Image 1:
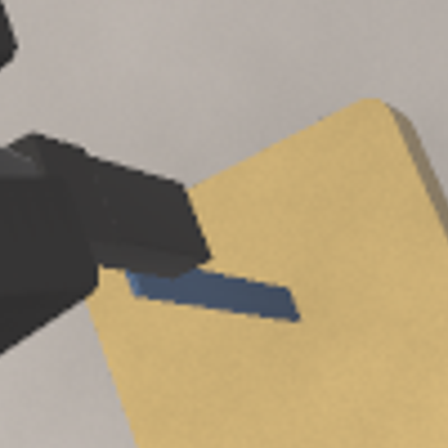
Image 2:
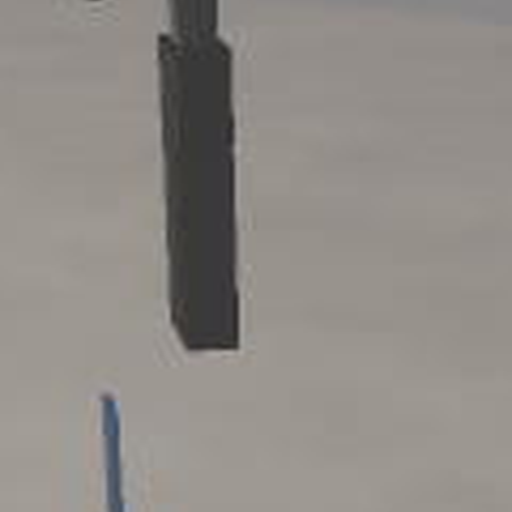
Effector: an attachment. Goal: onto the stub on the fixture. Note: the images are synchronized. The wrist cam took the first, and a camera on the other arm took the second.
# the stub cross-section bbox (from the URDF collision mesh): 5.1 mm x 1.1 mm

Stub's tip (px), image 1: (130, 275)
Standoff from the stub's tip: 7.4 mm
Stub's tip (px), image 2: (109, 403)
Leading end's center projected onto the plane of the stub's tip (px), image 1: (205, 238)
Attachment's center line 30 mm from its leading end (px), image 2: (194, 71)
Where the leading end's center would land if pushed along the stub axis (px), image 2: (206, 398)
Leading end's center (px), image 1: (177, 231)
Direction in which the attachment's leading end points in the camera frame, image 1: [0.47, 0.15, 0.87]
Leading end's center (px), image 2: (204, 335)
